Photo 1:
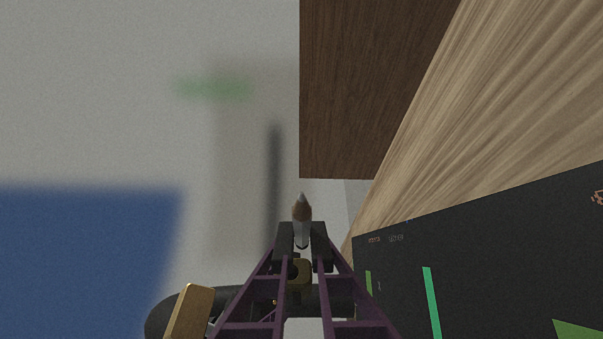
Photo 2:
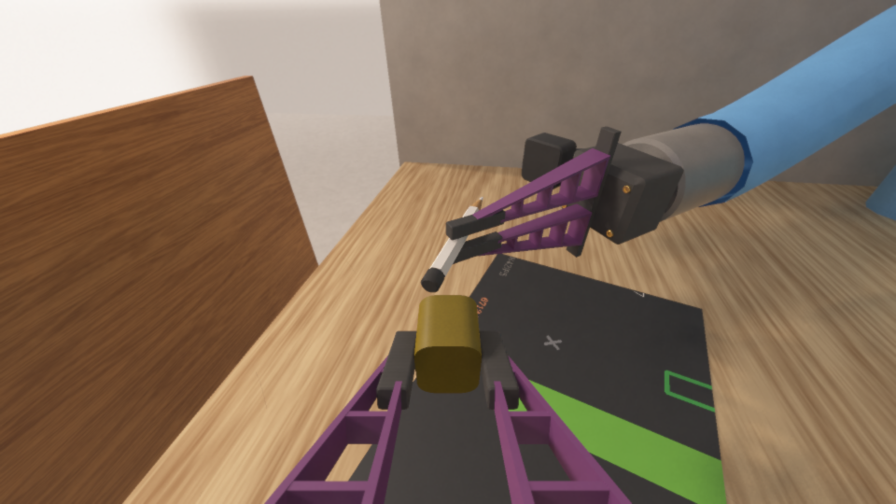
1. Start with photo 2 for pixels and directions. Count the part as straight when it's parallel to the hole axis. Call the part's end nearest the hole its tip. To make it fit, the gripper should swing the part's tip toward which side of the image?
Right
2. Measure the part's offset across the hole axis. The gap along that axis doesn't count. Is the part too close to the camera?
No.
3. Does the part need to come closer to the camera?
Yes.
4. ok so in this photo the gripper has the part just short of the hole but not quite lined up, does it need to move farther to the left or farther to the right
farther to the right
